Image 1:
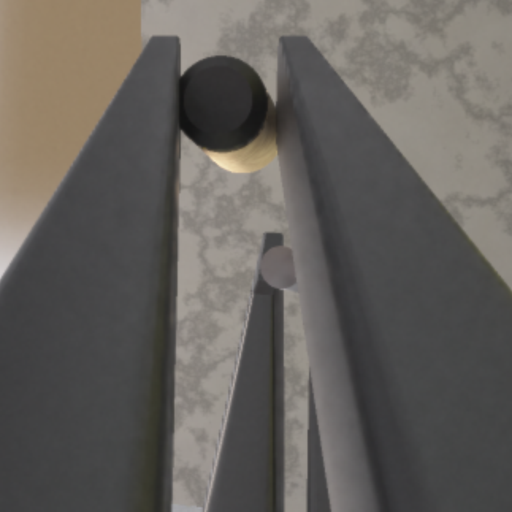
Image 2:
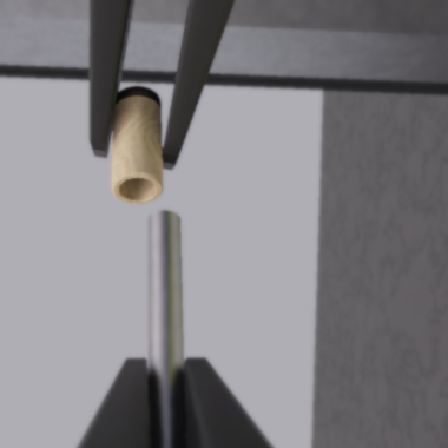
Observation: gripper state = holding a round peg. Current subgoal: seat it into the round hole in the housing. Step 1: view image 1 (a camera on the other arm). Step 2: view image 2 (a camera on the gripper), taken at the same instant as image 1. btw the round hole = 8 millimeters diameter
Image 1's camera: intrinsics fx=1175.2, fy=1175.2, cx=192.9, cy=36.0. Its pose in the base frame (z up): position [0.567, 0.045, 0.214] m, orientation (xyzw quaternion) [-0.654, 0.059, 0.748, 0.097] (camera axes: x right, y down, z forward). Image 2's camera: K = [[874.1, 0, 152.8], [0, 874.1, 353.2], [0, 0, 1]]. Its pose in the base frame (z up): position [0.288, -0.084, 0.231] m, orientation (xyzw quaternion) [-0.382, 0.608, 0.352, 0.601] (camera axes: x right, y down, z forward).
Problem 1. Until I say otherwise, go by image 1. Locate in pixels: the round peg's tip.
(281, 267)
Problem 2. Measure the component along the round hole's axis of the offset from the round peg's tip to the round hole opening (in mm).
20 mm
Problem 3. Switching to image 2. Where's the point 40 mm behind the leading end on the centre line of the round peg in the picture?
(166, 415)
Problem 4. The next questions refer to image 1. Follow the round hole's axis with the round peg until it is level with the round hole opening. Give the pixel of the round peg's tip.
(268, 261)
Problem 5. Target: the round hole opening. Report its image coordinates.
(243, 132)
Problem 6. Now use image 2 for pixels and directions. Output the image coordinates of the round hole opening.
(137, 190)
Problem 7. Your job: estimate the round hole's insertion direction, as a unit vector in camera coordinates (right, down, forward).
[-0.01, -0.89, 0.46]
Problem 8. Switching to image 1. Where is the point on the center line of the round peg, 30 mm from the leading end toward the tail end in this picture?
(293, 273)
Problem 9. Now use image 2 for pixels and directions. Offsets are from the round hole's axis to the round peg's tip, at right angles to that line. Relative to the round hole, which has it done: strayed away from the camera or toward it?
toward
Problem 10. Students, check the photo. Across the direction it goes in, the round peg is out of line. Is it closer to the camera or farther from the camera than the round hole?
Closer
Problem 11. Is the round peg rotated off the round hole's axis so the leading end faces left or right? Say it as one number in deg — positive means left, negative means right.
-1
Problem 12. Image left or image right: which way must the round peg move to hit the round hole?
Image left
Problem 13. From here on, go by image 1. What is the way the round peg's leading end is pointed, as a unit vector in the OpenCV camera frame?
[-0.14, -0.22, -0.96]
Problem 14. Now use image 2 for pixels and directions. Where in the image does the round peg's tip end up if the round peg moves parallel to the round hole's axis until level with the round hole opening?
(162, 136)
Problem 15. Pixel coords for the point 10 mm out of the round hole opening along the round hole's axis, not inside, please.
(138, 228)
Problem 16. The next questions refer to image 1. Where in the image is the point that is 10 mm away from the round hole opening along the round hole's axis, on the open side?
(251, 142)
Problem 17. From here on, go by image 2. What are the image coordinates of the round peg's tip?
(164, 220)
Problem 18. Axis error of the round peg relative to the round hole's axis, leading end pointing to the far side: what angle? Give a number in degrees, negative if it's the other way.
0
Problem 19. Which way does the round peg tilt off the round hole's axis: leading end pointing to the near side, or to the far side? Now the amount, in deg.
0°
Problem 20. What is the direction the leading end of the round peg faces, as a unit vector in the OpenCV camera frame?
[0.00, -0.89, 0.46]
